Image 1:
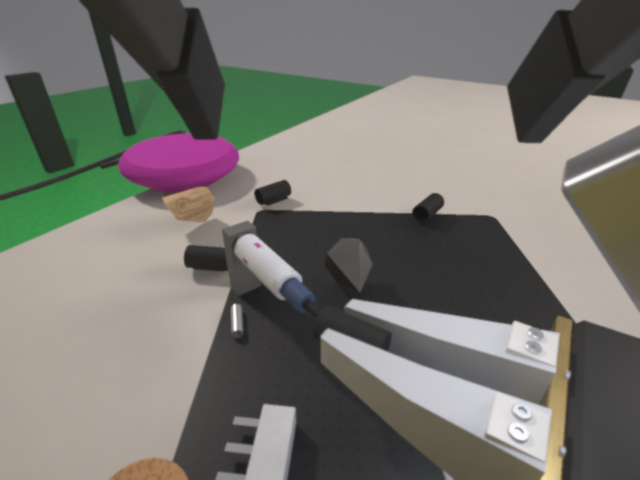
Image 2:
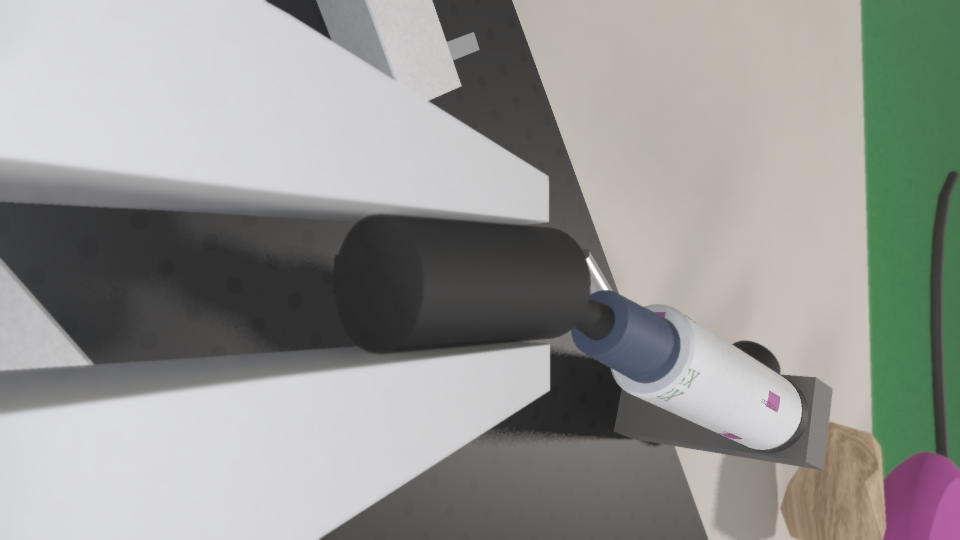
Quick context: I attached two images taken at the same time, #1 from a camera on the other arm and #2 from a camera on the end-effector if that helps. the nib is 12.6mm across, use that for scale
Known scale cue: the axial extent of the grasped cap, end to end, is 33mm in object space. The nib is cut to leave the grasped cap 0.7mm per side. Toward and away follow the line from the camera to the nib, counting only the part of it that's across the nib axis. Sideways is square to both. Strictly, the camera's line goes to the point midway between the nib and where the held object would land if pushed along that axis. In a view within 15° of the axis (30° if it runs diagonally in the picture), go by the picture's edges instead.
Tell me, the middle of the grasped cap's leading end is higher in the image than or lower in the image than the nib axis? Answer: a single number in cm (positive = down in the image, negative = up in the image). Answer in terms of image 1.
0.13

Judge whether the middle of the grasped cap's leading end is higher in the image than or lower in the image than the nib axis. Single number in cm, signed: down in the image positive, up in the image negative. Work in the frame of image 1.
0.13

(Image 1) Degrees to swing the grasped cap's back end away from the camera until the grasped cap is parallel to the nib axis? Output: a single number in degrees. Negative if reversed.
-9

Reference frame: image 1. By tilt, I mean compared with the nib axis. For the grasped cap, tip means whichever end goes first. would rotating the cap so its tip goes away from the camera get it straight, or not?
yes

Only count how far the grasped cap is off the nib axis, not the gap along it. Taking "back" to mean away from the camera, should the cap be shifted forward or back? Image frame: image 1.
back

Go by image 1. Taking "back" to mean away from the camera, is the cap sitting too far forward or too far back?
too far forward

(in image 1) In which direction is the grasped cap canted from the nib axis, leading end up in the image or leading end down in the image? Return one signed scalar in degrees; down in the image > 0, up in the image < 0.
18

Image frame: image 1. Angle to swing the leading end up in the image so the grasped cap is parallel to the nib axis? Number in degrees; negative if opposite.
18
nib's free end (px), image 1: (318, 315)
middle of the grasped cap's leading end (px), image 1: (321, 321)
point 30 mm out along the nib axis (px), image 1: (359, 354)
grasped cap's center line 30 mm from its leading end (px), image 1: (378, 347)
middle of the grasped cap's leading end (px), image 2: (545, 283)
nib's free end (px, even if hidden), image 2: (561, 301)
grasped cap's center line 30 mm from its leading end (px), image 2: (395, 283)
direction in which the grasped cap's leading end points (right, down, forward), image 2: [0.69, 0.01, 0.73]
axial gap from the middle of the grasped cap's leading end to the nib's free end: 0.44 cm
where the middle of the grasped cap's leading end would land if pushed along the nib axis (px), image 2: (562, 292)
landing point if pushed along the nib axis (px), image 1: (316, 316)
